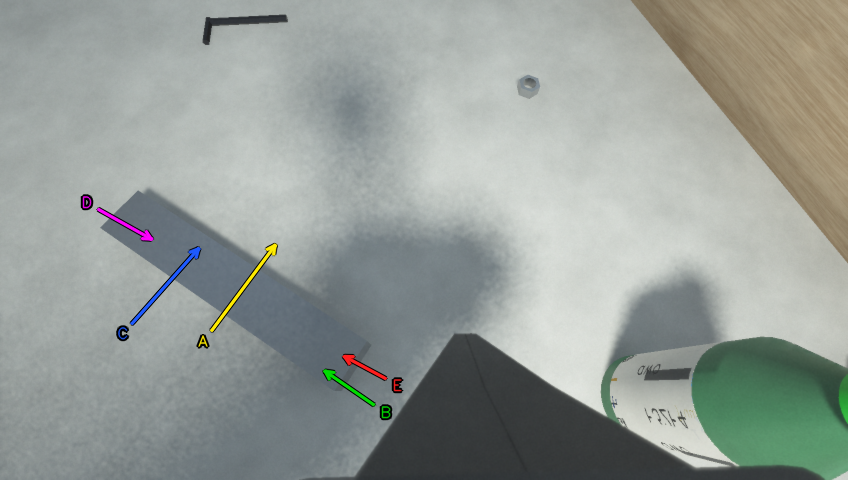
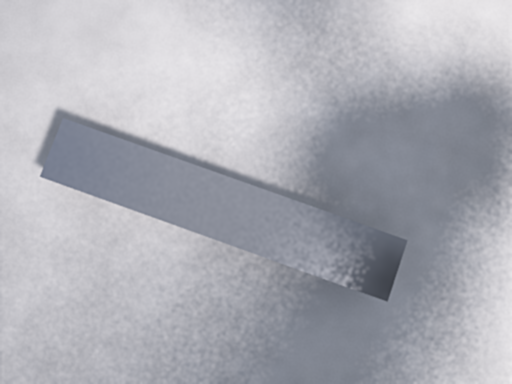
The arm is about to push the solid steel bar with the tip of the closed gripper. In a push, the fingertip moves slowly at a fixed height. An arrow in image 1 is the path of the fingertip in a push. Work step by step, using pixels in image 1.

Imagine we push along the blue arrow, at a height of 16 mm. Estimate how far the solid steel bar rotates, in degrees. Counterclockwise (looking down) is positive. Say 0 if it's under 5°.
Center of mass: (235, 286)
Path: (132, 323) to (198, 248)
Looking along the push, its line passes 46 mm left of the center of mass.
Pushing on the left turns it clockwise.
Answer: -14
